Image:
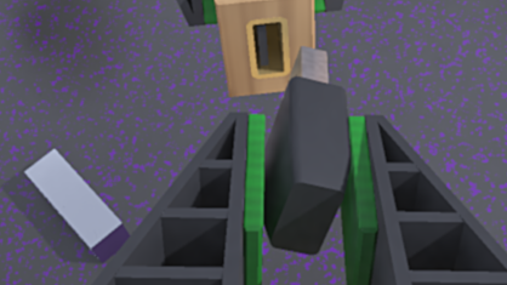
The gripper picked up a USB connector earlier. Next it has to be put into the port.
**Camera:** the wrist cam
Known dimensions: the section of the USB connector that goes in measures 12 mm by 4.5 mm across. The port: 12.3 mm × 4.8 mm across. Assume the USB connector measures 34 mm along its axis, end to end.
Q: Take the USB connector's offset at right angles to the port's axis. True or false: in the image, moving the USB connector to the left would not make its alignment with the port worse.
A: True
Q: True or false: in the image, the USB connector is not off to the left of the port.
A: True
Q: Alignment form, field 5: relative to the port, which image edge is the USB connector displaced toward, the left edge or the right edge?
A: Right edge
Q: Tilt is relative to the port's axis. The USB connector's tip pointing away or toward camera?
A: away
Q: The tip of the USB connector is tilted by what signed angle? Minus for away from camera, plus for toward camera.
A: -13.8°
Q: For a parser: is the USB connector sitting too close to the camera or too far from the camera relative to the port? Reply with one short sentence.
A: It is too far from the camera.
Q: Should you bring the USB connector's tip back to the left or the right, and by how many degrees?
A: The left, 4.8°
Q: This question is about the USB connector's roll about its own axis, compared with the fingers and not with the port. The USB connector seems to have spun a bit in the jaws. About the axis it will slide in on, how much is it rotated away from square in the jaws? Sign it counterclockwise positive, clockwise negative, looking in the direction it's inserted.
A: -14.6°
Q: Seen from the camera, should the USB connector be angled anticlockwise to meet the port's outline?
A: Yes
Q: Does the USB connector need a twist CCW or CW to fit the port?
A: It needs a 19.3° twist CCW.
